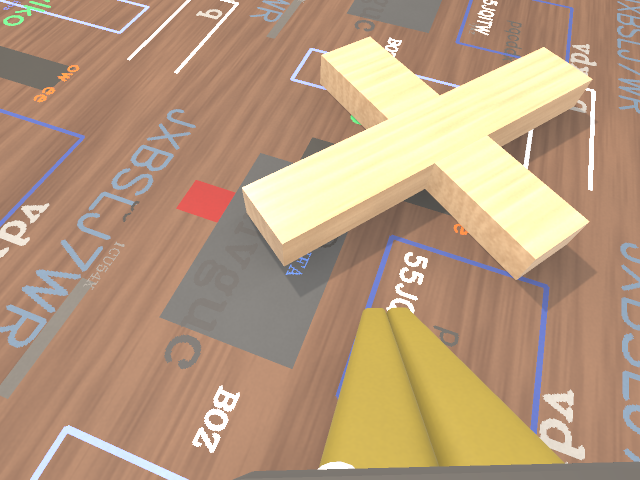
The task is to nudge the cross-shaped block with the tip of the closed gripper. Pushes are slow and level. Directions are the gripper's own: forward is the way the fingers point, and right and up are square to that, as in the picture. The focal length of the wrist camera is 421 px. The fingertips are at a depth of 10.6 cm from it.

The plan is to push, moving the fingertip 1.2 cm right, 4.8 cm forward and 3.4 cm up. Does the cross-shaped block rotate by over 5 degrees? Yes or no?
Yes

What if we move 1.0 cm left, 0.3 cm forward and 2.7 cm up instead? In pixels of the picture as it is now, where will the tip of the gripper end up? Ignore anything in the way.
[345, 222]

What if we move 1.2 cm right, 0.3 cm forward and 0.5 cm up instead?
[429, 303]
